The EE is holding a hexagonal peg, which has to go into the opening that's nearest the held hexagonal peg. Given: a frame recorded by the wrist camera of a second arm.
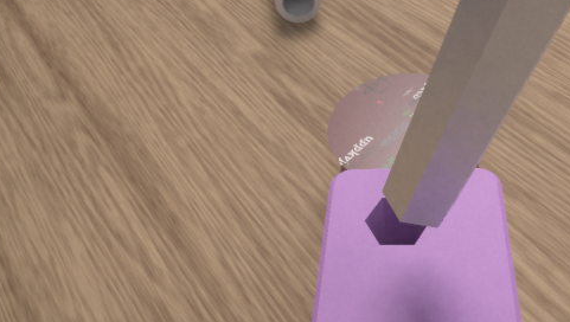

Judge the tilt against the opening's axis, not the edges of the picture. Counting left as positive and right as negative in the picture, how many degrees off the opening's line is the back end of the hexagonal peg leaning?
-18°

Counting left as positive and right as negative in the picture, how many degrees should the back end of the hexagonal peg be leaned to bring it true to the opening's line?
18°

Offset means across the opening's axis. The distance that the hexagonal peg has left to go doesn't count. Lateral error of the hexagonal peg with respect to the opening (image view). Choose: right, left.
Right

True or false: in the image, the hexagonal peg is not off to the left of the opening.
True

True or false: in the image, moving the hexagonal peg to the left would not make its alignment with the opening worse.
True

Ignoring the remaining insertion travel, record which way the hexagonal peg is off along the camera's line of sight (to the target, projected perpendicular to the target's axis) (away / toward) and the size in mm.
Toward, 9.3 mm

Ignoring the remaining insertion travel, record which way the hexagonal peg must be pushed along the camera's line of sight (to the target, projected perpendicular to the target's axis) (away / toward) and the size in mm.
Away, 9.3 mm

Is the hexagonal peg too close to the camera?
Yes.
